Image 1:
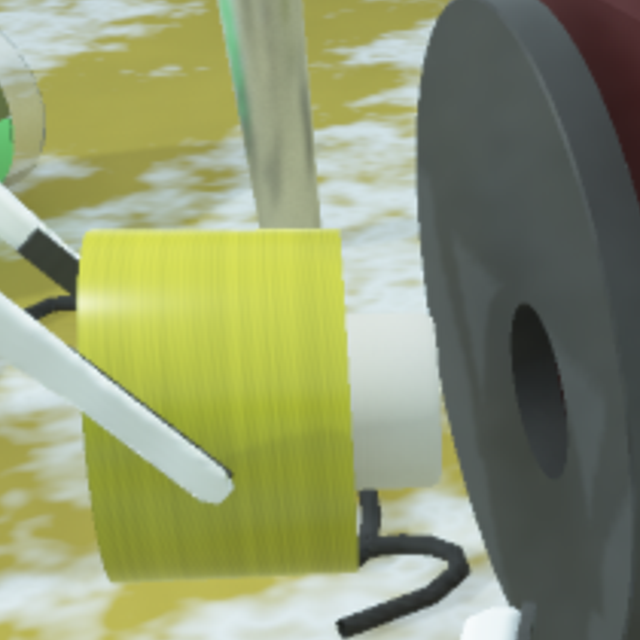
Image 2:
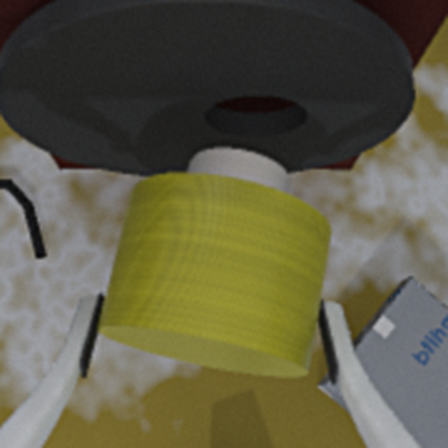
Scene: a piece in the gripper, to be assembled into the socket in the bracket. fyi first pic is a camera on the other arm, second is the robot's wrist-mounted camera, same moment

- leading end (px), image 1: [435, 400]
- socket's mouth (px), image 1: [538, 392]
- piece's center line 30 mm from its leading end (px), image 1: [186, 407]
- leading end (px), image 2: [240, 170]
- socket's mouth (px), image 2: [256, 117]
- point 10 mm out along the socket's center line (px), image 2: [256, 160]
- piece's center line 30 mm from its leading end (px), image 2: [212, 306]
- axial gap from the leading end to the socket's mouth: 12.4 mm
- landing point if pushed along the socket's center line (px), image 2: [239, 117]
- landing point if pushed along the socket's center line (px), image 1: [529, 384]
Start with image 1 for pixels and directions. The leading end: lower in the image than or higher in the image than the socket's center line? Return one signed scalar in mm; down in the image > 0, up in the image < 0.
-1.2
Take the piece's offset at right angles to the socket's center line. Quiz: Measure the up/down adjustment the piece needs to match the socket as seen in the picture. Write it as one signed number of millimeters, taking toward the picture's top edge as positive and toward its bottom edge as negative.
-1.2 mm
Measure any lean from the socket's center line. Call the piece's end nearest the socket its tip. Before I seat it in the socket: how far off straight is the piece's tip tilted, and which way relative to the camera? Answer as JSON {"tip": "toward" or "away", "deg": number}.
{"tip": "toward", "deg": 9.2}
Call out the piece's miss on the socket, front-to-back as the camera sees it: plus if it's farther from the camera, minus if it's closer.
+3.3 mm
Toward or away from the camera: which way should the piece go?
Toward the camera
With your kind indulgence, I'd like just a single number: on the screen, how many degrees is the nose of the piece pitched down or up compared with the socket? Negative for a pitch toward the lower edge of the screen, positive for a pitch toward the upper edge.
-8.1°
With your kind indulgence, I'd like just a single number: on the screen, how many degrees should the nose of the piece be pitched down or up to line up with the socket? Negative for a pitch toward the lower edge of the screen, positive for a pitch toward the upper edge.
+8.1°
